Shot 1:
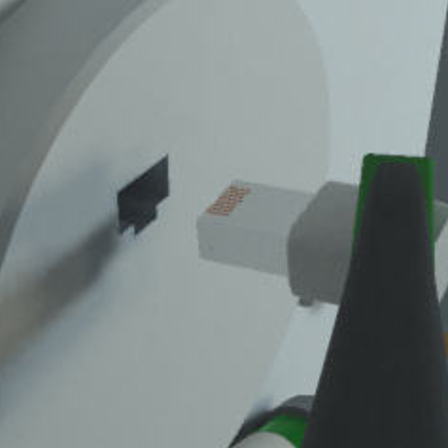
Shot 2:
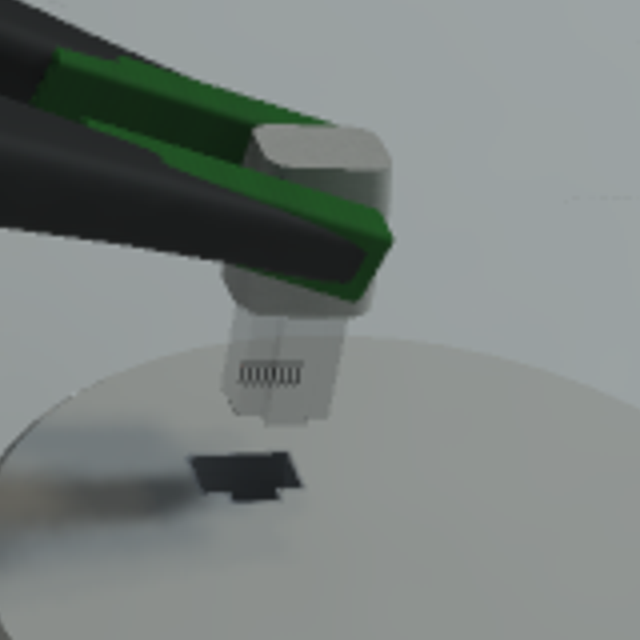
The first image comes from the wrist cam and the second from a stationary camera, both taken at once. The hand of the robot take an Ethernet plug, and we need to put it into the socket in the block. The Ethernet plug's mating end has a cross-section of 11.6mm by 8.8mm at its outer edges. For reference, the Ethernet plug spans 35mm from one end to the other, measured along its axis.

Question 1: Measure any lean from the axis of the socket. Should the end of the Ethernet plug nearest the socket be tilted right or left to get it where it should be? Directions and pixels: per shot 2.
right
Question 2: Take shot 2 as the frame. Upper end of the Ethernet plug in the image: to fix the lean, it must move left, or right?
left
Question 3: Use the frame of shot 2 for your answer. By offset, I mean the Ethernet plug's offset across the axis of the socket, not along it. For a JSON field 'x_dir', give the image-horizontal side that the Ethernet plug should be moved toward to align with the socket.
left
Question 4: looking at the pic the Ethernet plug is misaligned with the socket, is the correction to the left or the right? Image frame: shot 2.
to the left
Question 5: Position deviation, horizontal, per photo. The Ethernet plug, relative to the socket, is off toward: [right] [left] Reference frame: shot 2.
Right
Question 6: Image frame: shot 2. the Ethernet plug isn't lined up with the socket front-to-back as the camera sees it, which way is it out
forward, toward the camera
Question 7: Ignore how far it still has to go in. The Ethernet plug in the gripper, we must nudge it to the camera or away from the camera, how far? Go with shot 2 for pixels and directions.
Away from the camera, 1.1 mm.
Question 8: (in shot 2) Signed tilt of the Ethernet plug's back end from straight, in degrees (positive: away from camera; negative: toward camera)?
+5°
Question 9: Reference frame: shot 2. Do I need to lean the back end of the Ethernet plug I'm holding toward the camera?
Yes.
